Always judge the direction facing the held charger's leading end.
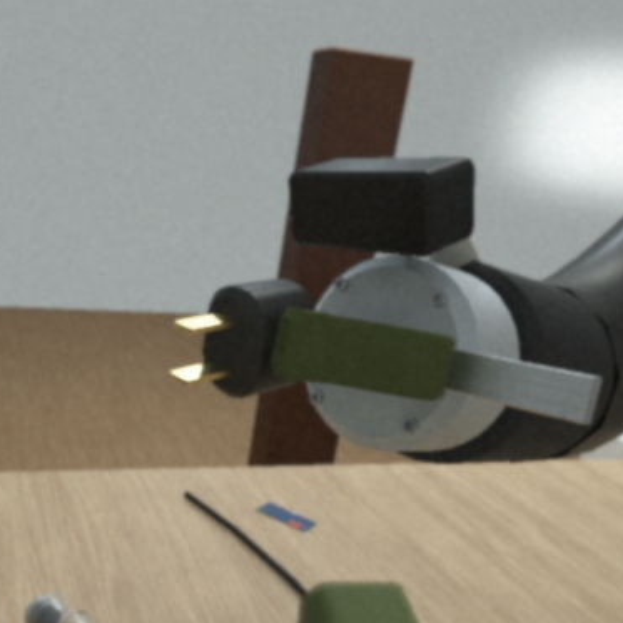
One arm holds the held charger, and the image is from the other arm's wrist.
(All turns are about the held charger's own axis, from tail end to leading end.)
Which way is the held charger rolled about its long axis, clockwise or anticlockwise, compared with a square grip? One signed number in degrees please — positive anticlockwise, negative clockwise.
-5.9
